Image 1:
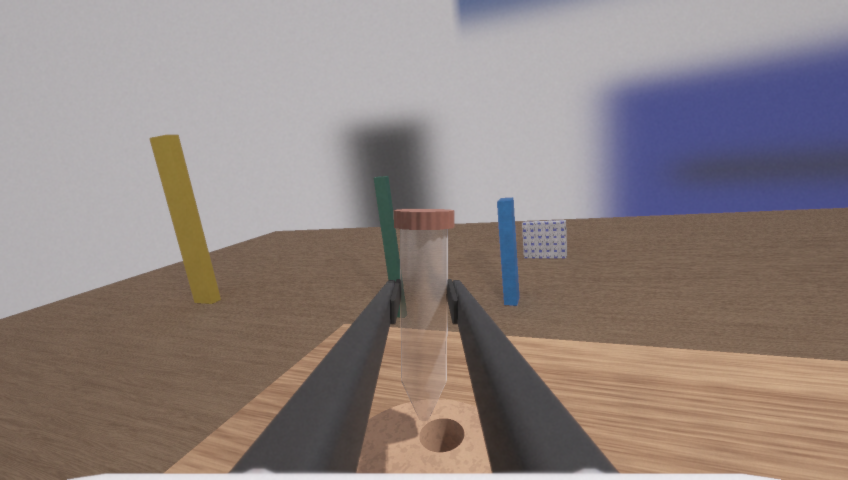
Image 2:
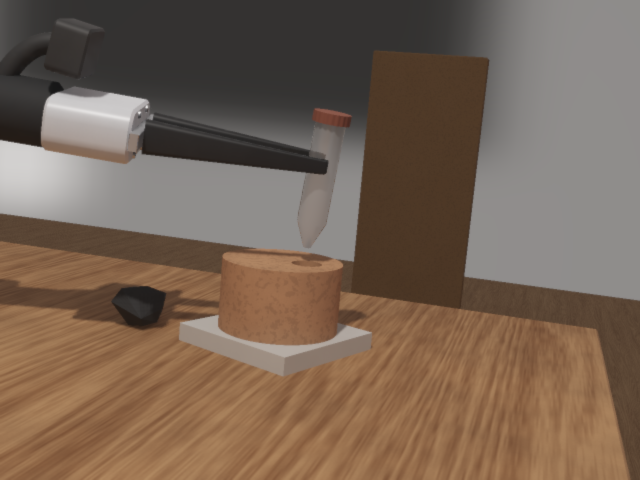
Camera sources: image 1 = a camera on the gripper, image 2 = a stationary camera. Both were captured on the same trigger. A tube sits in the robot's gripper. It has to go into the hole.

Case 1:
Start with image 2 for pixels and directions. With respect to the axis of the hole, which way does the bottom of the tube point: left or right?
Left
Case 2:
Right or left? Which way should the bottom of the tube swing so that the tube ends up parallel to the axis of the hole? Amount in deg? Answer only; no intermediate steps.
6° right
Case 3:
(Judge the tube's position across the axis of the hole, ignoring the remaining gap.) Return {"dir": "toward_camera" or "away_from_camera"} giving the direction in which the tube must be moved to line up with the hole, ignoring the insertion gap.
{"dir": "toward_camera"}
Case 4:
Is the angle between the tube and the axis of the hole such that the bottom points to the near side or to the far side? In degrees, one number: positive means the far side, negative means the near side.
6
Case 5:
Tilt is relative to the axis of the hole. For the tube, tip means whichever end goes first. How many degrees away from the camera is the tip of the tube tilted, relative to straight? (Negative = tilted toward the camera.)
6°
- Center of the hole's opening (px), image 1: (441, 434)
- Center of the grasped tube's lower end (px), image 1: (423, 417)
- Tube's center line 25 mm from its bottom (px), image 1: (423, 366)
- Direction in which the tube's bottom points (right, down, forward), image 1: [0.00, 0.99, 0.13]
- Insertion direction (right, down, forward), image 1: [0.11, 0.97, 0.23]
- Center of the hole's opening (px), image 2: (306, 263)
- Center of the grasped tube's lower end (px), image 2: (306, 247)
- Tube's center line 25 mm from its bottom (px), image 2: (313, 213)
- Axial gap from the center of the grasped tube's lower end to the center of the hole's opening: 11 mm
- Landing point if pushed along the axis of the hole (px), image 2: (305, 261)
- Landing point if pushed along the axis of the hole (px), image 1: (426, 436)
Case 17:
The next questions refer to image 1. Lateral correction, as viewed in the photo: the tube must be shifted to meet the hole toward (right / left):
Right
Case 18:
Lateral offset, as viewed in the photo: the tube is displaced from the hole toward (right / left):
Left
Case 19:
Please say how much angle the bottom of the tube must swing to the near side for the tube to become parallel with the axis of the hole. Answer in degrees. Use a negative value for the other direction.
-5
